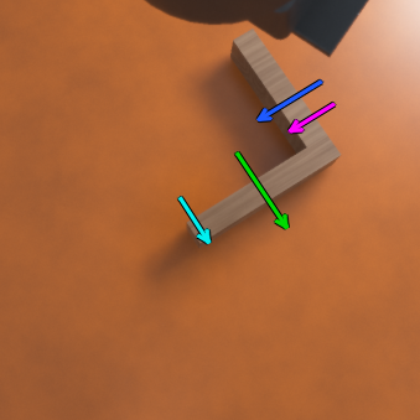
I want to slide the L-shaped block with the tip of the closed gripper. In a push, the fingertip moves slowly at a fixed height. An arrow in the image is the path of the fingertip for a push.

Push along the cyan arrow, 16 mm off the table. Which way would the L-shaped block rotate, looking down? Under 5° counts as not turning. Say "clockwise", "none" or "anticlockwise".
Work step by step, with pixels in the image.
The push goes from (180, 198) to (208, 241).
In the image, it goes mostly down.
The center of mass is at (268, 147).
The push's line passes left of the center of mass.
Pushing down, left of the center of mass, turns it counterclockwise.
Answer: anticlockwise
